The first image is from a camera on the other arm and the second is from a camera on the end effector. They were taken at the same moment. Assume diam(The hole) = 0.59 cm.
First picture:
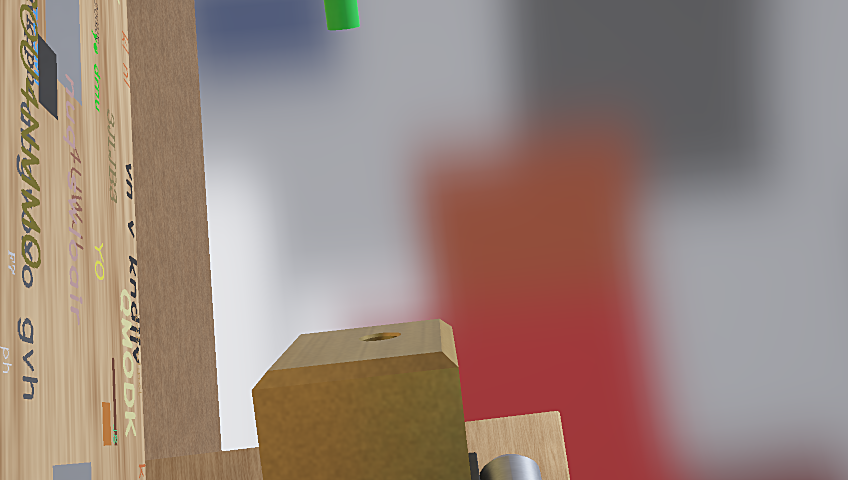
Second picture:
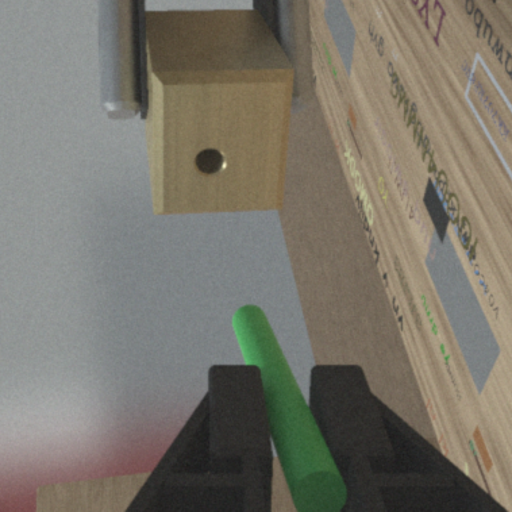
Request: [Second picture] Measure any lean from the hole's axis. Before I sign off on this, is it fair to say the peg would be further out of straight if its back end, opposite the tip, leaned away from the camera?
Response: No

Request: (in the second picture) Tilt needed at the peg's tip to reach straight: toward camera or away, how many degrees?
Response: Toward, 17.6°
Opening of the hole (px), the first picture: [379, 336]
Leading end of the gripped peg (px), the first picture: [343, 27]
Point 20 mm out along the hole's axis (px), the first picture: [364, 212]
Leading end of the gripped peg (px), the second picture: [249, 320]
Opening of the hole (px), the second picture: [210, 162]
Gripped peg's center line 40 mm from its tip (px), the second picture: [315, 485]
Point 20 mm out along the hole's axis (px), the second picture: [223, 214]
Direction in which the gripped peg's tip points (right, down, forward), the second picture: [-0.08, -0.16, 0.98]
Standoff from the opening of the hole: 48.9 mm
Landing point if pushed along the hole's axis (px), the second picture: [209, 163]
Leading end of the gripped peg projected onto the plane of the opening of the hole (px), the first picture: [380, 336]
